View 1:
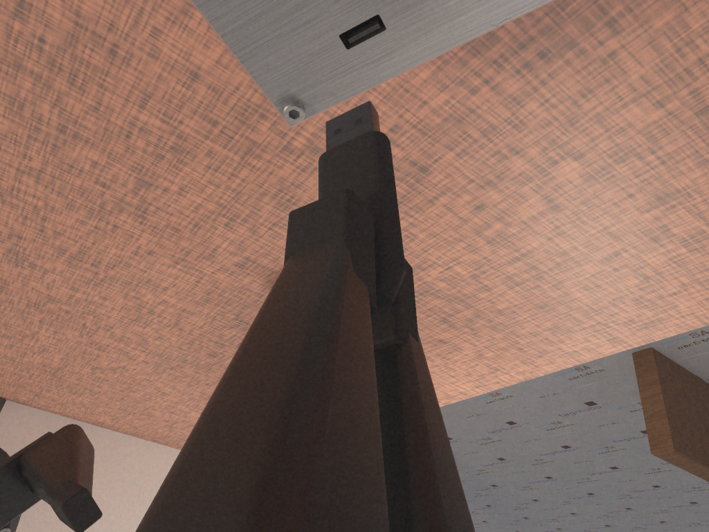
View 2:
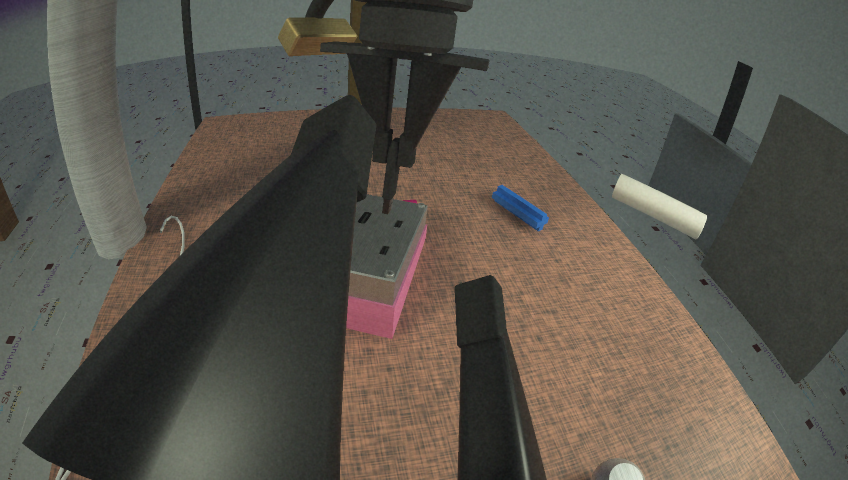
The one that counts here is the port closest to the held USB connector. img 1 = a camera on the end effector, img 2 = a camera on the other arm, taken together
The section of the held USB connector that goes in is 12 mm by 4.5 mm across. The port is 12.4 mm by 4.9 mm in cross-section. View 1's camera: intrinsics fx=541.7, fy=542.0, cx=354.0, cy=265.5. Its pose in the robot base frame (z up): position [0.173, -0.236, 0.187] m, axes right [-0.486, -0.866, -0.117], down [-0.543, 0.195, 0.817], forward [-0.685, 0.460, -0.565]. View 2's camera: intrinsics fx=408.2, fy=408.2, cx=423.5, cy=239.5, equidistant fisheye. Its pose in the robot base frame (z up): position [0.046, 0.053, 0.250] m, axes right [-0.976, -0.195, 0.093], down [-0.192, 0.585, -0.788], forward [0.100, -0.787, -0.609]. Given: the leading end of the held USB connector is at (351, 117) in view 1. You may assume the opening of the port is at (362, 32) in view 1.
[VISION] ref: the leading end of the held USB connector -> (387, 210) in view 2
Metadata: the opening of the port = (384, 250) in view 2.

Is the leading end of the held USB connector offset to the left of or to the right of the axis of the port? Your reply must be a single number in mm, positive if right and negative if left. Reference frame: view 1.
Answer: -3
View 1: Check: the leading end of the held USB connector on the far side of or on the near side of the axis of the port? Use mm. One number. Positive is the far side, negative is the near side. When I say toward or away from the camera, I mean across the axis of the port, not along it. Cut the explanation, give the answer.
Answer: 2
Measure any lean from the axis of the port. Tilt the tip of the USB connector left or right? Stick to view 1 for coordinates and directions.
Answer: Right
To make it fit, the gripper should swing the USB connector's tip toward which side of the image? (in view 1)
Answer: Right
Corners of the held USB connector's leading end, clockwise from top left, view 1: (325, 121), (369, 99), (378, 113), (334, 134)
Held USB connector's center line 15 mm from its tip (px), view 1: (354, 160)
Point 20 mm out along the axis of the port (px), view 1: (363, 73)
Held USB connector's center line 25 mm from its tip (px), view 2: (391, 178)
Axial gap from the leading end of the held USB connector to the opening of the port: 35 mm
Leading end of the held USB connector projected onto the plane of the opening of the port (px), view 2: (383, 252)
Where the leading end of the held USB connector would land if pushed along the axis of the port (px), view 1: (352, 38)
